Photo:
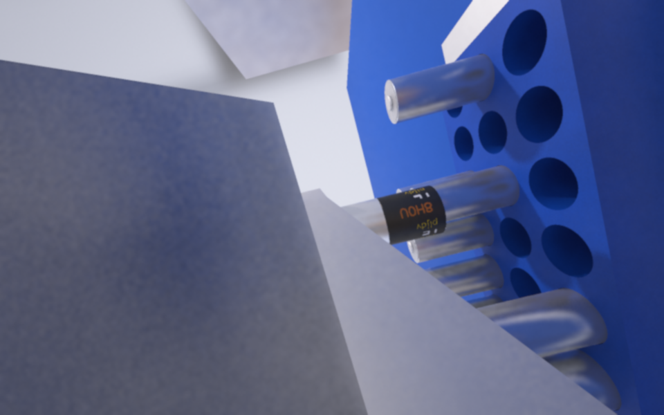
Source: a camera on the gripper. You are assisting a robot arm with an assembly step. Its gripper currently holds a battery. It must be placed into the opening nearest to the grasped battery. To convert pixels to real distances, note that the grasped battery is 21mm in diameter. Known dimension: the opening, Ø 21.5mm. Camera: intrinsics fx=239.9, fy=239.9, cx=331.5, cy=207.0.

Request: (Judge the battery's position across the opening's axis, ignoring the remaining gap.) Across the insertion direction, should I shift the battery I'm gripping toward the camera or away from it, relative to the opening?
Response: I should shift it toward the camera.
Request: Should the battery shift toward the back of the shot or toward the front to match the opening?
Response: Toward the front
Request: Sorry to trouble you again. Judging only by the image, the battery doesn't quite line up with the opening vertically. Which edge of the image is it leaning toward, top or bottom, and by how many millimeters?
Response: Top, 1.6 mm
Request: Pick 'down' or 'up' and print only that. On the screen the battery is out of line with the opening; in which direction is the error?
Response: up
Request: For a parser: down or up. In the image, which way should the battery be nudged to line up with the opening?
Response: down
